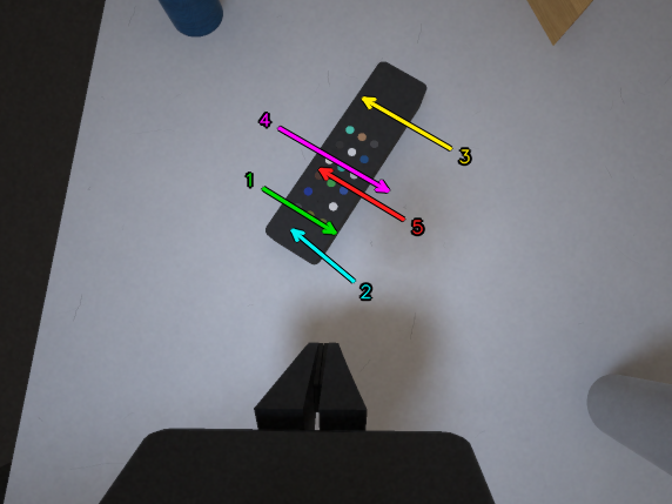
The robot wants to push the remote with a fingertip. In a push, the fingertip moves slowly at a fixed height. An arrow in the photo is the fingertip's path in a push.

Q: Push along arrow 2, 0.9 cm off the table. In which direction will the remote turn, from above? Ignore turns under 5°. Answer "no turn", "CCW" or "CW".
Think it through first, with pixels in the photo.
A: The push goes from [353, 280] to [292, 230].
In the photo, it goes mostly left.
The center of mass is at [349, 162].
The push's line passes below the center of mass.
Pushing left, below the center of mass, turns it clockwise.
Answer: CW
